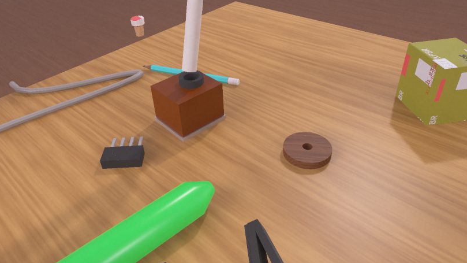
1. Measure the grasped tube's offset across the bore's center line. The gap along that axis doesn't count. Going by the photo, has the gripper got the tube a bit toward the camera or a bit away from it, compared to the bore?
A bit toward the camera, 4.1 mm.

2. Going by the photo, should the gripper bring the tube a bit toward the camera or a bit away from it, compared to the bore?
A bit away from the camera, 4.1 mm.

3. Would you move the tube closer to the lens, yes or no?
No

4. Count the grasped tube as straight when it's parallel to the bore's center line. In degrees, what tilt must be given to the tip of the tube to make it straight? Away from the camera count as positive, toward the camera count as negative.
+12.8°

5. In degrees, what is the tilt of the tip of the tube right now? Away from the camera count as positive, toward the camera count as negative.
-12.8°

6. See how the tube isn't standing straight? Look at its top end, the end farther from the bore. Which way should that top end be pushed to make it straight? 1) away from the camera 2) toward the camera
2

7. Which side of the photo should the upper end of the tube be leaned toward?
The left.

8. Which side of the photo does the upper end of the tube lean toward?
The right.

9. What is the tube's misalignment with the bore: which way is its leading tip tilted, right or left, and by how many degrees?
Left, 11.0 degrees
